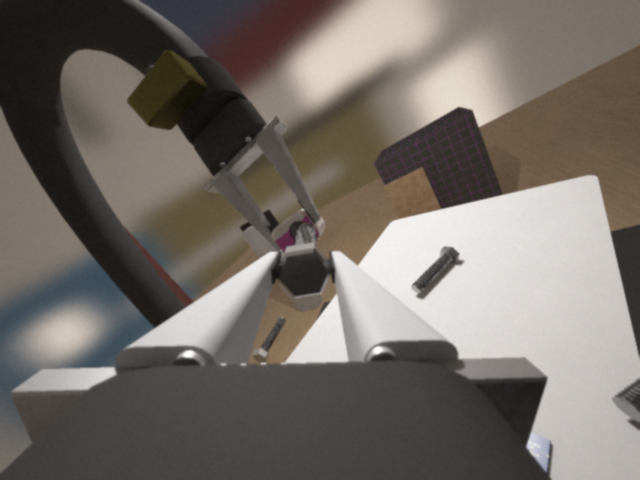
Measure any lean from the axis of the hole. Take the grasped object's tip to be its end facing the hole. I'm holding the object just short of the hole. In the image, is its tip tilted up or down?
Up

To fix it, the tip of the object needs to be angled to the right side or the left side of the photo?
It needs to be angled to the right side.

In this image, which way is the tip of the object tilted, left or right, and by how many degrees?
Left, 10 degrees

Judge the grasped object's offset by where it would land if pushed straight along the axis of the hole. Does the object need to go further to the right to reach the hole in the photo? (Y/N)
N
